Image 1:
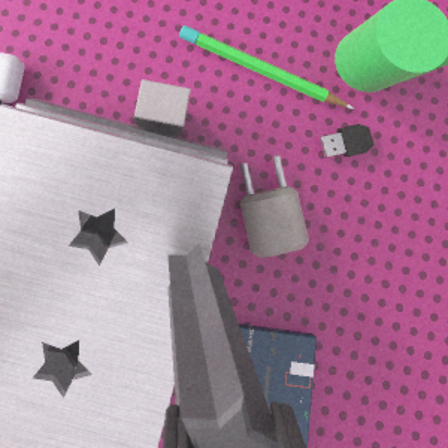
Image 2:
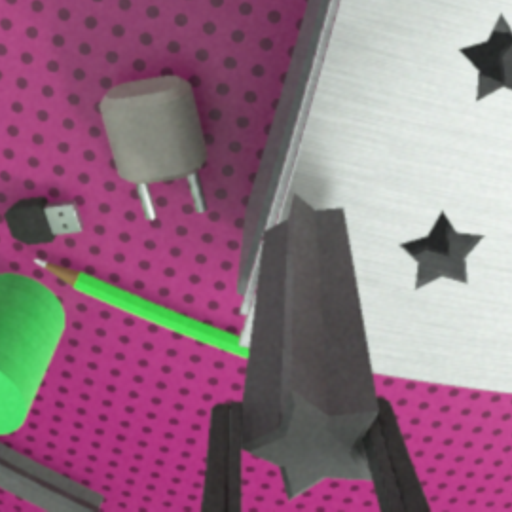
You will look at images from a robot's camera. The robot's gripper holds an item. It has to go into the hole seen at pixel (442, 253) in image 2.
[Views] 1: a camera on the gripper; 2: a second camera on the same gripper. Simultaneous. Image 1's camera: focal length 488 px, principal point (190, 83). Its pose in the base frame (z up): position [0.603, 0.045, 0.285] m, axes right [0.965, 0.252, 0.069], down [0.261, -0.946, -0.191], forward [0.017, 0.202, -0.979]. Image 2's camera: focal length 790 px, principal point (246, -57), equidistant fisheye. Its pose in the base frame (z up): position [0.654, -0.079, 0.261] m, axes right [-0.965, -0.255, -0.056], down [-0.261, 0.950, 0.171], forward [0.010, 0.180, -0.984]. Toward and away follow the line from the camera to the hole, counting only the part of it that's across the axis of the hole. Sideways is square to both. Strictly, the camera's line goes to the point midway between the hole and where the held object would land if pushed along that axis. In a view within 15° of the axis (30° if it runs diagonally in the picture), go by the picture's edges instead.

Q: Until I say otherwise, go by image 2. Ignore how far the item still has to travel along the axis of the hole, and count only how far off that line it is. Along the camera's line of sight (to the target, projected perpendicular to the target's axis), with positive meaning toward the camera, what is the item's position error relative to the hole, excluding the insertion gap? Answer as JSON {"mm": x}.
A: {"mm": 24}
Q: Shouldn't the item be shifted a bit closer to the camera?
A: No
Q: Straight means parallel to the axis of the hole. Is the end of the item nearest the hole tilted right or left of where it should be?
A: right
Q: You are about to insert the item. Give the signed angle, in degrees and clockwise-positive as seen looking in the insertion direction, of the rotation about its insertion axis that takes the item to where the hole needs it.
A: +15°
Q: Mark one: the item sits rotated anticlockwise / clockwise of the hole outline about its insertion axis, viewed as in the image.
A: anticlockwise
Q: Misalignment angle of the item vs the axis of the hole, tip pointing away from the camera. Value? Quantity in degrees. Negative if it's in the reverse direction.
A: 1
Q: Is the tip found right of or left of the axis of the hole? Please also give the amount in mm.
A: Left, 29 mm
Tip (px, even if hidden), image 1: (190, 269)
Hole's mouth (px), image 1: (97, 234)
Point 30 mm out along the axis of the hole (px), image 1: (82, 262)
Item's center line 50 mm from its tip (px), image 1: (204, 338)
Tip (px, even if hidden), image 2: (307, 230)
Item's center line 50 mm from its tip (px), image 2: (310, 321)
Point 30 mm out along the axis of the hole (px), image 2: (471, 300)
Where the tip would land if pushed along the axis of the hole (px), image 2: (305, 219)
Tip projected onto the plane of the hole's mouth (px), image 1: (190, 261)
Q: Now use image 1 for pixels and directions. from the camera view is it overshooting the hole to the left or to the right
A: to the right
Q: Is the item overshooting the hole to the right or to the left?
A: right
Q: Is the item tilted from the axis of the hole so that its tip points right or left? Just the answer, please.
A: Left
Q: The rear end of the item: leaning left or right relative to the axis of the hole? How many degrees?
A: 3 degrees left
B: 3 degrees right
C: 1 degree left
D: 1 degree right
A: B
